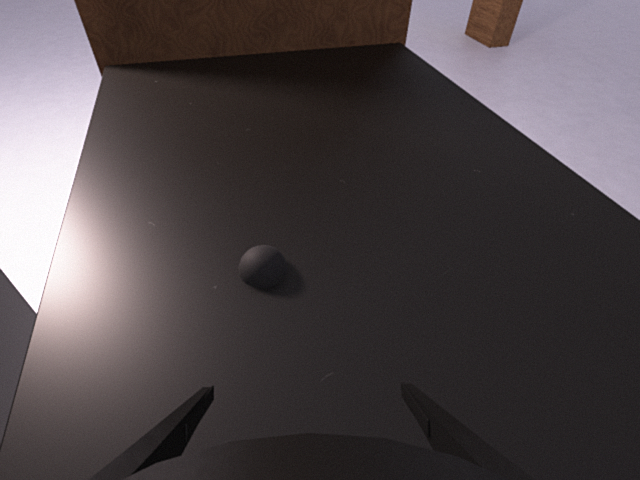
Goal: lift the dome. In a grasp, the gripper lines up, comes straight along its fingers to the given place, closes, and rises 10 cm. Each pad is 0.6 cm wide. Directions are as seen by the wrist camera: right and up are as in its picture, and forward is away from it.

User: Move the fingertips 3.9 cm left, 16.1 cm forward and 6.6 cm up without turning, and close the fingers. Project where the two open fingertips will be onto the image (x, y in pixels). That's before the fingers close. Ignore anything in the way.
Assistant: (219, 233) and (312, 232)

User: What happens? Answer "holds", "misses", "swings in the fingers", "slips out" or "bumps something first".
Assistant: misses

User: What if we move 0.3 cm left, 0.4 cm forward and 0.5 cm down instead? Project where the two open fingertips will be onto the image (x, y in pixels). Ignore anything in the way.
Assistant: (209, 400) and (391, 397)

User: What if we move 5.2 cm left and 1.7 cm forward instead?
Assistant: (106, 377) and (277, 374)
